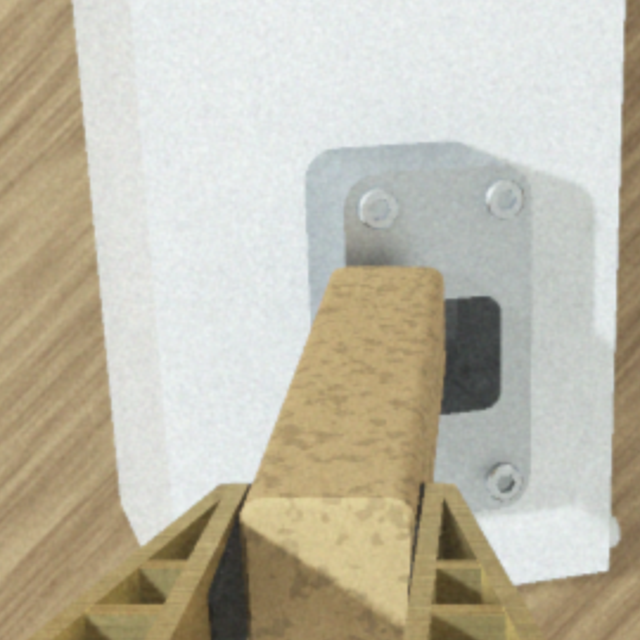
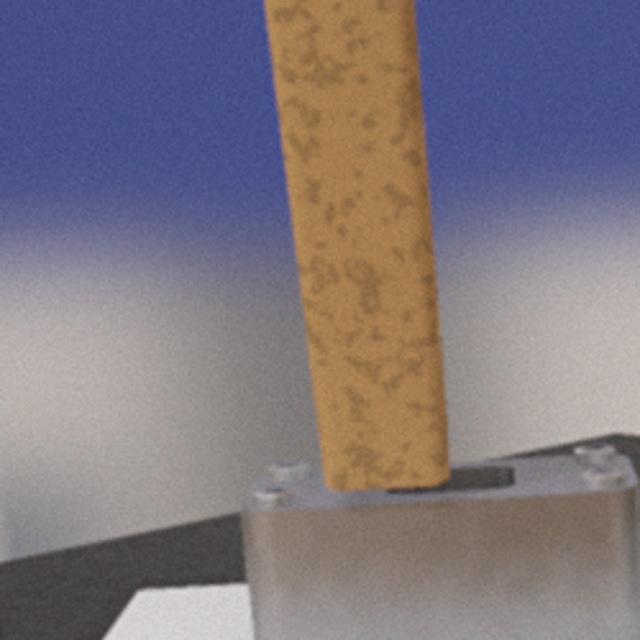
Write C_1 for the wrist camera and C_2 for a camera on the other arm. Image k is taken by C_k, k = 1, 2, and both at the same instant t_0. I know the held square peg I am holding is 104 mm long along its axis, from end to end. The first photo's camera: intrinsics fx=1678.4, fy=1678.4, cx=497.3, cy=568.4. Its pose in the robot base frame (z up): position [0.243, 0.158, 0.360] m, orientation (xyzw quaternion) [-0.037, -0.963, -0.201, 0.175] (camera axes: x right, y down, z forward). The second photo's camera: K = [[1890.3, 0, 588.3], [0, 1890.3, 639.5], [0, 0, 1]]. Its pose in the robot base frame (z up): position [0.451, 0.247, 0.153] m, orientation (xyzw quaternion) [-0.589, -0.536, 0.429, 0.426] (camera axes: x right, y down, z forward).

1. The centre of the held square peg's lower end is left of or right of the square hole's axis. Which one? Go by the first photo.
Left
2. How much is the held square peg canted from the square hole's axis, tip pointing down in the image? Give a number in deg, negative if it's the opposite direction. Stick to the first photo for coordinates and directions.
0
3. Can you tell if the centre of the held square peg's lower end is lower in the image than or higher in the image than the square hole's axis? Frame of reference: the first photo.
Higher
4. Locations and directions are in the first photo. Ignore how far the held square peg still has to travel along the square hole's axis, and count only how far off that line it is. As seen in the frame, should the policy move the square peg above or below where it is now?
Below
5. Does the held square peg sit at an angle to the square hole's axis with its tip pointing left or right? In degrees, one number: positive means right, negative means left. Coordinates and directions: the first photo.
21
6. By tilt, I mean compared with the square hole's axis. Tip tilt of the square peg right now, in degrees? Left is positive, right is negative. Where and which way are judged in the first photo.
-21°
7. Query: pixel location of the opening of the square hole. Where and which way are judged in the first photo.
(445, 357)
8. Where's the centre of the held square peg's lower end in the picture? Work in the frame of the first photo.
(388, 321)
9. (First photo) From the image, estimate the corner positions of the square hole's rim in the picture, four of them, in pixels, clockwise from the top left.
(387, 304), (501, 293), (501, 408), (390, 421)
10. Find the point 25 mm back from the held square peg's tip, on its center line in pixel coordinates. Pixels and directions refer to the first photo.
(378, 366)
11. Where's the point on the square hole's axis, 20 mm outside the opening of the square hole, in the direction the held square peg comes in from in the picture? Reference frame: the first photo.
(486, 391)
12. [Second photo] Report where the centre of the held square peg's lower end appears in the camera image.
(388, 459)
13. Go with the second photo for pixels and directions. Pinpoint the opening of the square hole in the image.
(450, 479)
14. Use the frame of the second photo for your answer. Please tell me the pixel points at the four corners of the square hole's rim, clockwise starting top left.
(389, 471), (513, 464), (516, 488), (383, 495)
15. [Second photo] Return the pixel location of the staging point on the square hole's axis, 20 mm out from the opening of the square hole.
(442, 353)
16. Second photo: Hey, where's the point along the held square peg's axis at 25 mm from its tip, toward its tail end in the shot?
(372, 308)
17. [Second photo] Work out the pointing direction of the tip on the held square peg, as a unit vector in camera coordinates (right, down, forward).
[0.03, 0.81, 0.59]
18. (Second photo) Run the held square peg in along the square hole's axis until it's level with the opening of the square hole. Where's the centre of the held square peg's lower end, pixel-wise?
(391, 497)
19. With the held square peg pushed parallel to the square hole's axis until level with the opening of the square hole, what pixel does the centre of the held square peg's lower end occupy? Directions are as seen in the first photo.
(377, 313)
